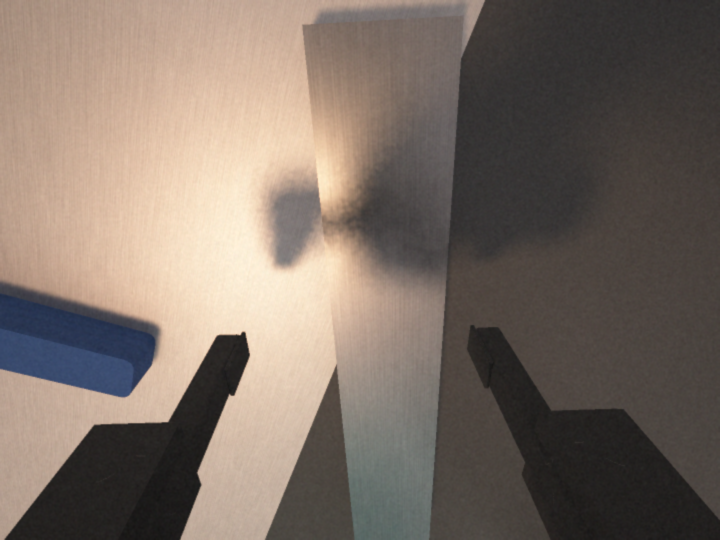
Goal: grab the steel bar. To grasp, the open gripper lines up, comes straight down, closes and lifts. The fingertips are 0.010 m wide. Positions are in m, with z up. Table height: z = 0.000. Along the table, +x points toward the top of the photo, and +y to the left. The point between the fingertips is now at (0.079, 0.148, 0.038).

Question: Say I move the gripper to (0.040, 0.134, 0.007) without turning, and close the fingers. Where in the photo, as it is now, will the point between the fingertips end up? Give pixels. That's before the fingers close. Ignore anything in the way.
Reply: (387, 367)

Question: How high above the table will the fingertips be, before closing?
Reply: 0.007 m

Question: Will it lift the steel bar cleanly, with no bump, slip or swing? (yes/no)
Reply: yes

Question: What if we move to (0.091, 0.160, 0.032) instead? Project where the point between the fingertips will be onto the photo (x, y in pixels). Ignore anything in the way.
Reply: (320, 298)
